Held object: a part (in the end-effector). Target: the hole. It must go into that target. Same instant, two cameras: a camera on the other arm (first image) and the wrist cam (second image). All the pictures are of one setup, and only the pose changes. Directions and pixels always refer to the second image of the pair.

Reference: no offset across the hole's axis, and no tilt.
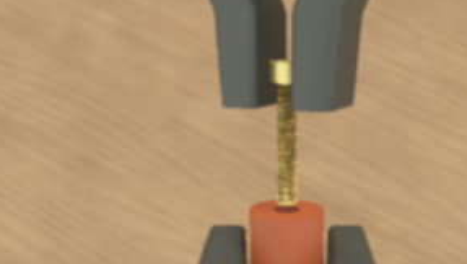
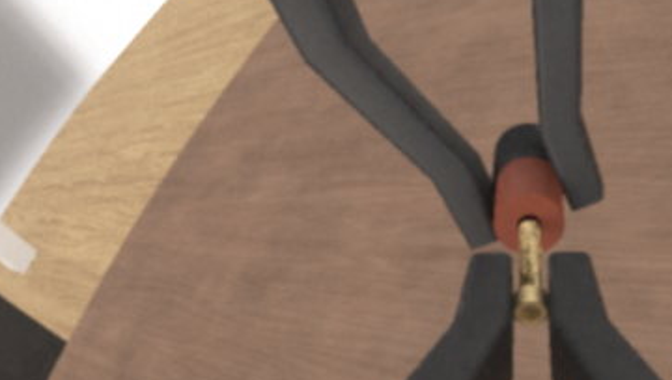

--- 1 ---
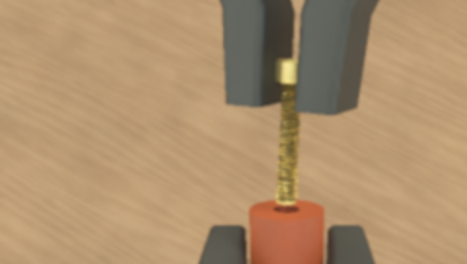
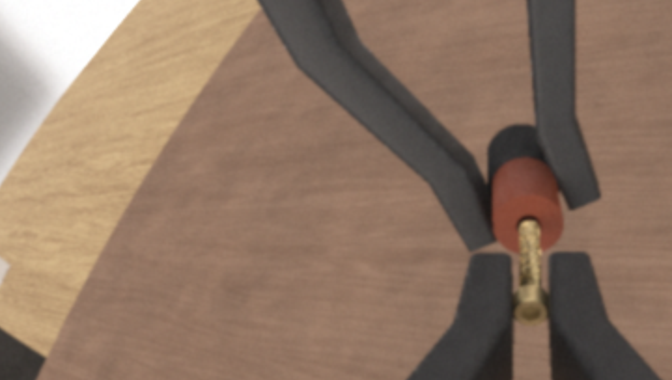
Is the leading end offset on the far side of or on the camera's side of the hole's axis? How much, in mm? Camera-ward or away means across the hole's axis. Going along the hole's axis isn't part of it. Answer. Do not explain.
camera's side, 0.3 mm

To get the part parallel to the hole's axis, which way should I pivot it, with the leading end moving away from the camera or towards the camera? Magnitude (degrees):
0°
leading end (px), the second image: (529,228)

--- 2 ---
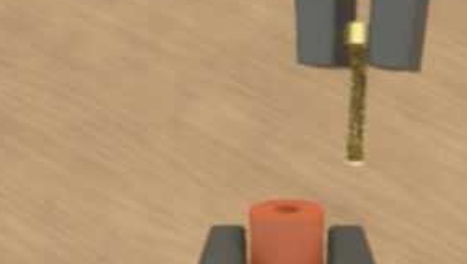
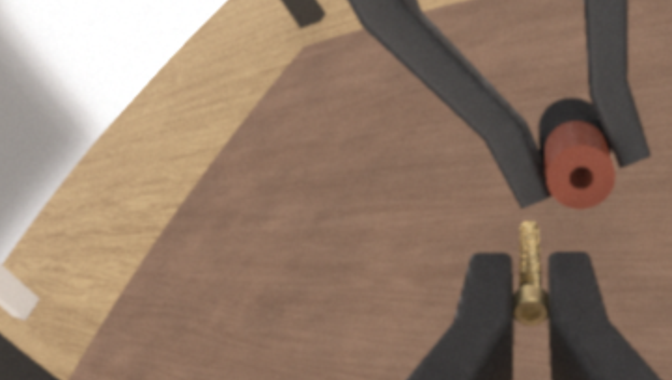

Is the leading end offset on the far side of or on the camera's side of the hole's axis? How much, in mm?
far side, 7.8 mm

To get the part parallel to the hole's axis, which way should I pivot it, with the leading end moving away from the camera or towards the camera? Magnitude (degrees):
away, 6°
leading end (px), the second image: (529,228)
